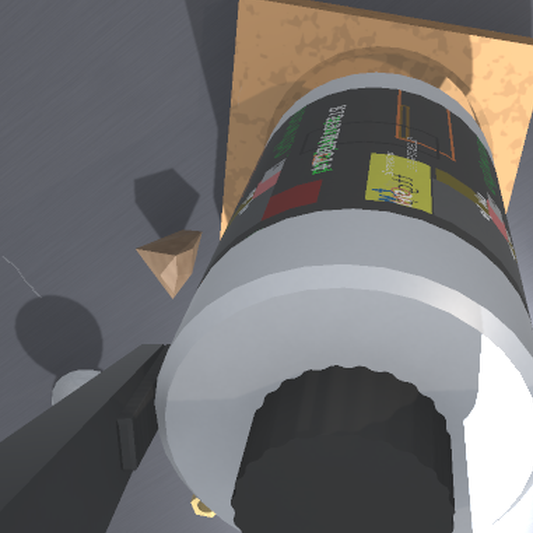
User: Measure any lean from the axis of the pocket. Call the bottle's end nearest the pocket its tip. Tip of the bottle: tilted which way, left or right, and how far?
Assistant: 4.9° to the right
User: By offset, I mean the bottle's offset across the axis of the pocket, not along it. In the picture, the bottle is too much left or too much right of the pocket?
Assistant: Too much left
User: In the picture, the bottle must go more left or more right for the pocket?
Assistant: More right
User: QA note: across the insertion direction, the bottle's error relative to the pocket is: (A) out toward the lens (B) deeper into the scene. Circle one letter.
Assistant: A
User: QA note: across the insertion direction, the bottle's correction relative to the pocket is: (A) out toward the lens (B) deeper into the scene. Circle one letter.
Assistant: B
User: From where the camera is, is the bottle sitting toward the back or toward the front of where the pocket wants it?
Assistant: front
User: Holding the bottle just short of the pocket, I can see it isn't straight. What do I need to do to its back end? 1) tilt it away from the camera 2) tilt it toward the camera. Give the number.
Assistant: 2
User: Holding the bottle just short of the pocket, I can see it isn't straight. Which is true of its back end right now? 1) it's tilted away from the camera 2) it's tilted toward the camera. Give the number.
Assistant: 1
